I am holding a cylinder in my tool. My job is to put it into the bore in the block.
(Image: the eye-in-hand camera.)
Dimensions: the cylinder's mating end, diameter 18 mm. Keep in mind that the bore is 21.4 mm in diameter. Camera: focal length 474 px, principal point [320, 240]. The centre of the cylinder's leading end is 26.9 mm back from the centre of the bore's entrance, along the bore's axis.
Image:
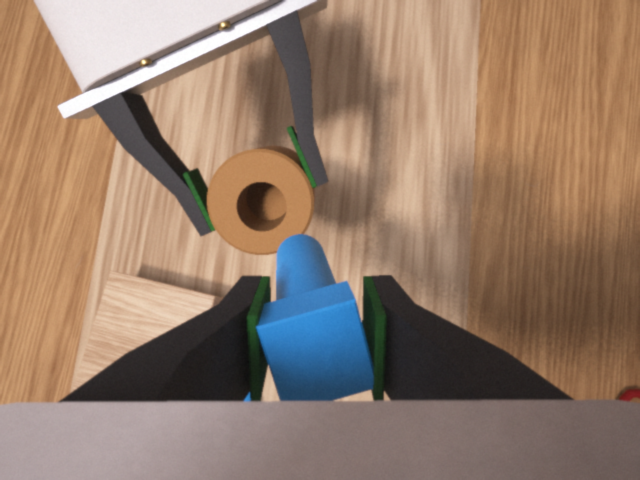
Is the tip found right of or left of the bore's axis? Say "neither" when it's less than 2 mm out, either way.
Right

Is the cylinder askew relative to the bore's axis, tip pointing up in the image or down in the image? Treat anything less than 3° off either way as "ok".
ok

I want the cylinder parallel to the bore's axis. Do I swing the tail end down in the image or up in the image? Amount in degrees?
1° up

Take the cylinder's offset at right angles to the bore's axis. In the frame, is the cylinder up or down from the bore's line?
It's down from the line in the frame.

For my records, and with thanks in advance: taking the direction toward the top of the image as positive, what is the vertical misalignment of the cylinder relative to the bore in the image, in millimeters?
-15 mm

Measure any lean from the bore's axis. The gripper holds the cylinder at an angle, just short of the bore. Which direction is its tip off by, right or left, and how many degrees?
Left, 5 degrees

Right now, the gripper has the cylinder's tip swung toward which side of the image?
Left

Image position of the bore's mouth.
[261, 206]

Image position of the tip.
[300, 256]

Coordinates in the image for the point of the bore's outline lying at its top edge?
[260, 181]

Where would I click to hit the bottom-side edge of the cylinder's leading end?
[300, 276]

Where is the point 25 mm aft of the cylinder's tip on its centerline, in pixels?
[304, 276]

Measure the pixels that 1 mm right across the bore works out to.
2.4

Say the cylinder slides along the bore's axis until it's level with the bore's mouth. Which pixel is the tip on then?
[302, 241]

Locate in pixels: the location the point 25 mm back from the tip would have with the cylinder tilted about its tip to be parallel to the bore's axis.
[297, 276]
